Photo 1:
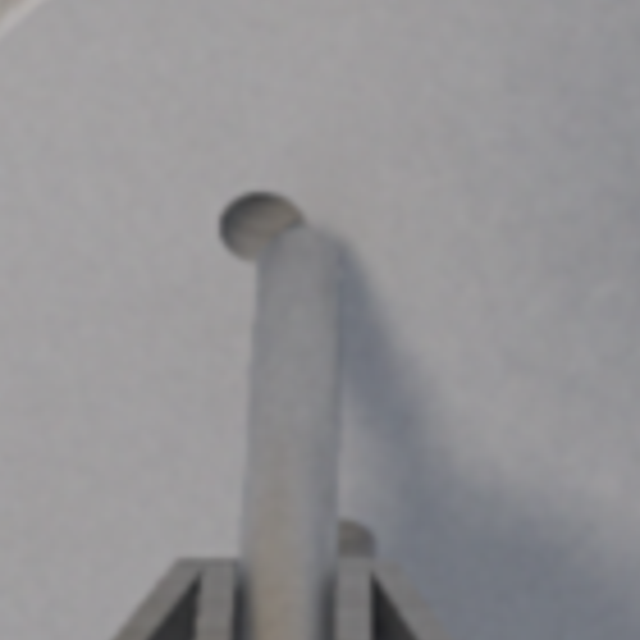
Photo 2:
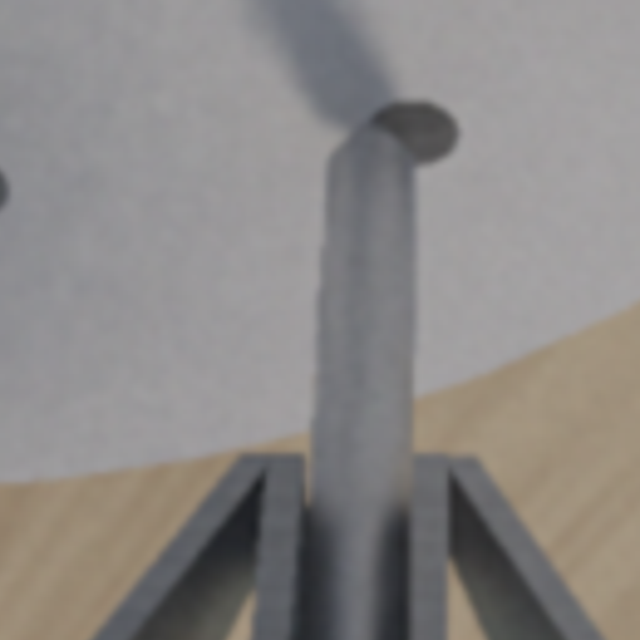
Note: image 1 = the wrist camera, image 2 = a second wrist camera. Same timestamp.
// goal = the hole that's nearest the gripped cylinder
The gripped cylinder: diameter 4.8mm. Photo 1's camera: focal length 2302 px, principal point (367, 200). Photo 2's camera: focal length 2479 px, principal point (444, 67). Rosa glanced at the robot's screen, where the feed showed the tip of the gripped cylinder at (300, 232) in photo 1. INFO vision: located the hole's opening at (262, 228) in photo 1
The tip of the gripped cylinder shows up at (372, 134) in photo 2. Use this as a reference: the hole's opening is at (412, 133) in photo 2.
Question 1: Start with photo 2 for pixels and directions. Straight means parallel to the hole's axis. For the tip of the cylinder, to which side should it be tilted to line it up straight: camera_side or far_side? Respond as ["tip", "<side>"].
["tip", "camera_side"]
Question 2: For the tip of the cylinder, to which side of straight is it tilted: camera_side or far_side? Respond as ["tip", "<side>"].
["tip", "far_side"]
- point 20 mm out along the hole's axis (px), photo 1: (247, 457)
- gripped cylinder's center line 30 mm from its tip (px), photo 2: (357, 574)
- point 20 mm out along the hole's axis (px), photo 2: (409, 428)
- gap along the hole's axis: 0 mm
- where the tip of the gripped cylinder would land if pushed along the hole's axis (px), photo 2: (372, 131)
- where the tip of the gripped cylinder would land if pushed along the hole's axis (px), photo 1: (300, 230)
